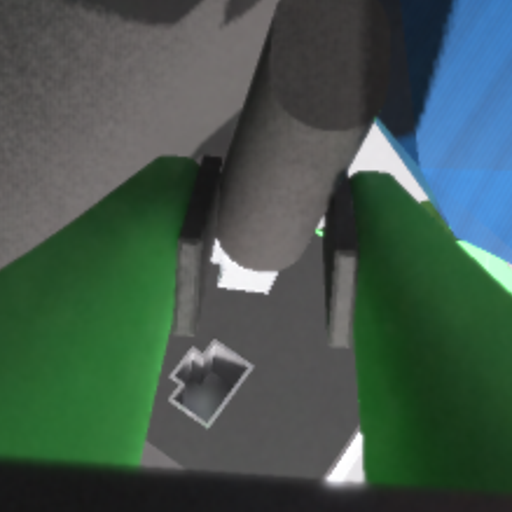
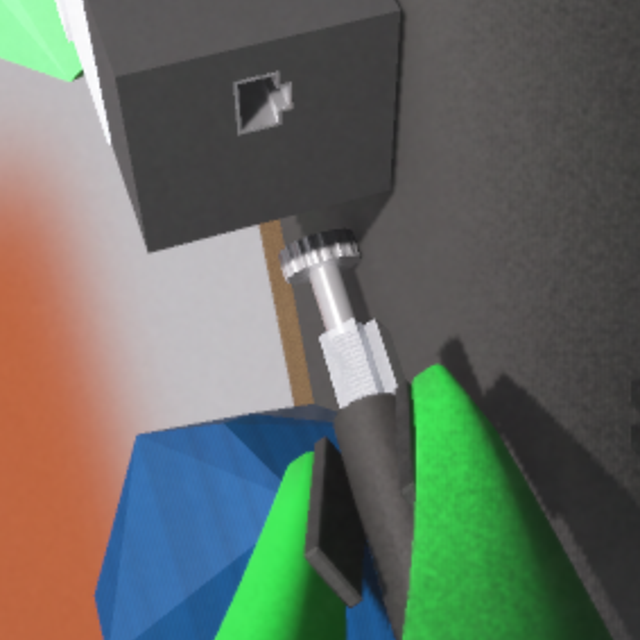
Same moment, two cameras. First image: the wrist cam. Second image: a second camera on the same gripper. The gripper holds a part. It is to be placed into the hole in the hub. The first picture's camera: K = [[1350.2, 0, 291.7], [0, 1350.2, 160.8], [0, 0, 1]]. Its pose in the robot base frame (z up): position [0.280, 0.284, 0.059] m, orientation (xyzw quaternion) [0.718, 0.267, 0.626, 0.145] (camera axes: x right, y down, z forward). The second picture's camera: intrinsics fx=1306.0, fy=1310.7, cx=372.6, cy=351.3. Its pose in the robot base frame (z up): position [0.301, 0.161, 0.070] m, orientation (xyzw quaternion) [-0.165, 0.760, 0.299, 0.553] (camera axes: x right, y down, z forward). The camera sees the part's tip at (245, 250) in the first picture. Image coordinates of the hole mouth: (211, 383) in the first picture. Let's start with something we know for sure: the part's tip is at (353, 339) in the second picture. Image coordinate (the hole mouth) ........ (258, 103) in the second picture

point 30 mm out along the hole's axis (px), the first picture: (221, 322)
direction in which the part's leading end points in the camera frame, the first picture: [-0.18, 0.40, 0.90]
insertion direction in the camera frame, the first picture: [-0.10, 0.44, 0.89]
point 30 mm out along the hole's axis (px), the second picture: (311, 228)
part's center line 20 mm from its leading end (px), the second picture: (386, 445)
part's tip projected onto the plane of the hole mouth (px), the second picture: (258, 117)
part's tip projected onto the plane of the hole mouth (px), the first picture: (223, 366)
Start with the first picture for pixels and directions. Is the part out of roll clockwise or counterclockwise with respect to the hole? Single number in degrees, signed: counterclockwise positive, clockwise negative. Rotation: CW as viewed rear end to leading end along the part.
31
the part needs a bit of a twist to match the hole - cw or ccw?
cw
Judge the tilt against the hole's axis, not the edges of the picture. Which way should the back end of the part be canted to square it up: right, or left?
It should be canted left.
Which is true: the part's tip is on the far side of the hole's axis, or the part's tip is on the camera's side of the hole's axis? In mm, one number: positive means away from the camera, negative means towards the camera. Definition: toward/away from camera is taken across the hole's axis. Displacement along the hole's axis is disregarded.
3.1
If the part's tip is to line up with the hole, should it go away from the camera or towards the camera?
towards
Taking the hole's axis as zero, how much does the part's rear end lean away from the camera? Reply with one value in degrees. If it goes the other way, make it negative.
-2
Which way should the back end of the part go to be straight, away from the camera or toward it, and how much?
Away from the camera, 2 degrees.
